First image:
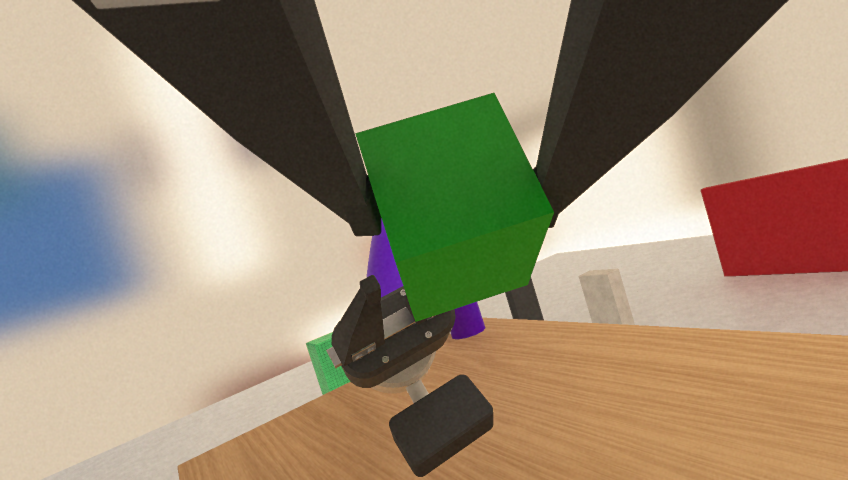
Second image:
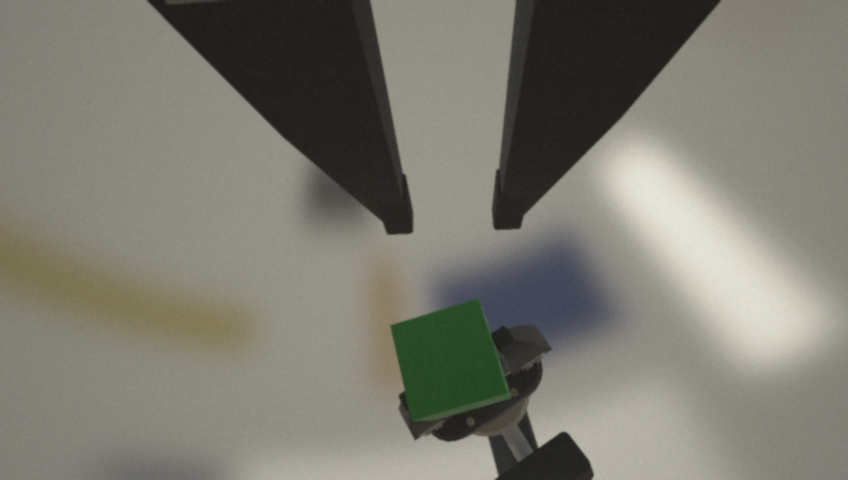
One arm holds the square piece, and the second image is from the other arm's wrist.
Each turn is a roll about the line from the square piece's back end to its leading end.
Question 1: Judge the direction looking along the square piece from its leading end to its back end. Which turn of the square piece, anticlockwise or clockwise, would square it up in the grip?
Anticlockwise
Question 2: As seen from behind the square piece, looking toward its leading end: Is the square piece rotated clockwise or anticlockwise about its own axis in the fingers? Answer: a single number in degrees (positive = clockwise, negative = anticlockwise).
-17
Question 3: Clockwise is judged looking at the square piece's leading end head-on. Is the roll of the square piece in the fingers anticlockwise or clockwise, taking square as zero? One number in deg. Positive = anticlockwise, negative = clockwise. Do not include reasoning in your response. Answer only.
-17
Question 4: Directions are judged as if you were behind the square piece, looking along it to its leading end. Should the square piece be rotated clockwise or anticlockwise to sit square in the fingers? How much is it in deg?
Clockwise, 17°
